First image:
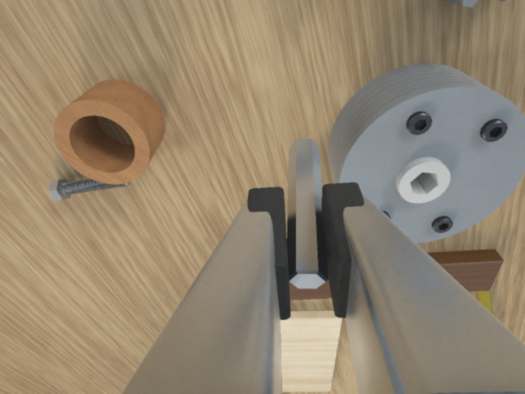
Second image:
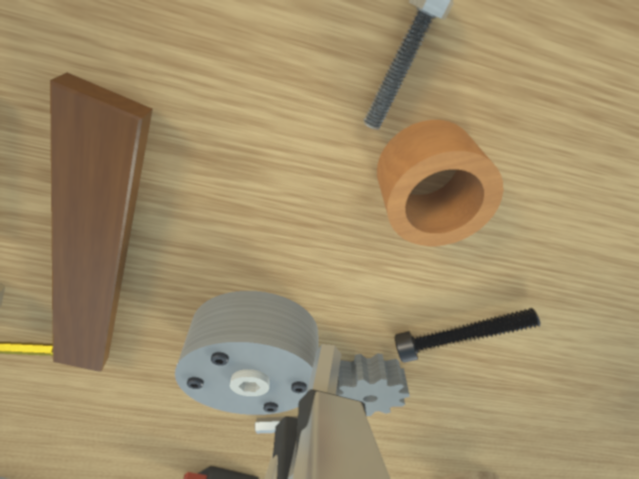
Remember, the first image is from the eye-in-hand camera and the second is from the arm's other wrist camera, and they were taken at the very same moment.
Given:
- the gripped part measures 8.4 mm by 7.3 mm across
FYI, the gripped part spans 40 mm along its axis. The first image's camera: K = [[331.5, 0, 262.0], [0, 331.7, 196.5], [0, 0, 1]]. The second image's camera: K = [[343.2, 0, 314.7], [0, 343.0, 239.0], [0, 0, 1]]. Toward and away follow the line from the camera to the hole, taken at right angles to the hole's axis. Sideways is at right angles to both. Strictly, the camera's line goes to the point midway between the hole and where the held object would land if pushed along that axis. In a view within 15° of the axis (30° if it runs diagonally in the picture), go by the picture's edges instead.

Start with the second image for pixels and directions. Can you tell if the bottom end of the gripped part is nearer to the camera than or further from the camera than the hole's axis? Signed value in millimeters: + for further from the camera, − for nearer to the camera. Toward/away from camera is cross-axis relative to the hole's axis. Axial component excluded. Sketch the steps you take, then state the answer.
The second image: leading end at (328, 351), hole at (249, 387)
The first image: leading end at (303, 147), hole at (424, 183)
Let g be the gap along the axis, d the offset away from the second image's camera, and s the offset to the right in the second image
s ≈ 27.2 mm
In the second image it looks -13.0 mm out along the axis: 0.89 g + 0.45 d - 0.05 s = -13.0
In the first image it looks -20.0 mm across the axis (right is positive): 0.97 d + 0.26 s = -20.0
Solving: g = 1.0 mm, d = -27.9 mm
Final answer: -27.9
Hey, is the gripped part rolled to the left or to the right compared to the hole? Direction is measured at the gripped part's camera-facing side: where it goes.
Left
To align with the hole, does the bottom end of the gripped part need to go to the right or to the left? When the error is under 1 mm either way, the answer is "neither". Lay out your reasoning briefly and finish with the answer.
Leading end at (328, 351), hole at (249, 387)
Gap along the axis ≈ 1.0 mm
Pushed straight in, it lands at (328, 348)
Its miss has a component of 76.2 px to the right
Scale that way ≈ 2.8 px/mm
Offset = 76.2 / 2.8 = 27.2 mm
Final answer: Left
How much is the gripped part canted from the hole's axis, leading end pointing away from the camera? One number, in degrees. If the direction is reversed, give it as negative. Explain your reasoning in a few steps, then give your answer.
If it were straight, the gripped part would be seen about 58° from end-on
It's seen about 48° from end-on
Its rear end leans 58 - 48 = 10° nearer to the camera, so its leading end points further from the camera
Final answer: 10
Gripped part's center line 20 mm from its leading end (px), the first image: (305, 203)
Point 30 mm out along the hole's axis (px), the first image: (475, 256)
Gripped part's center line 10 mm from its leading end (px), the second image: (324, 376)
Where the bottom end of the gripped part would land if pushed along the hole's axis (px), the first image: (303, 146)
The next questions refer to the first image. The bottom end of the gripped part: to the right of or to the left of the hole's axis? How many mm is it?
25.6 mm left
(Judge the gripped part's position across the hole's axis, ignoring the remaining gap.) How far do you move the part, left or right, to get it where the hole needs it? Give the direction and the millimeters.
25.6 mm right
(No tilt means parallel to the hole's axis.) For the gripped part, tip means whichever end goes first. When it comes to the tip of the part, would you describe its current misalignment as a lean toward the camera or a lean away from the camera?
Toward
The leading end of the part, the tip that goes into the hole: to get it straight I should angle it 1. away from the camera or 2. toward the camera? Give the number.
1
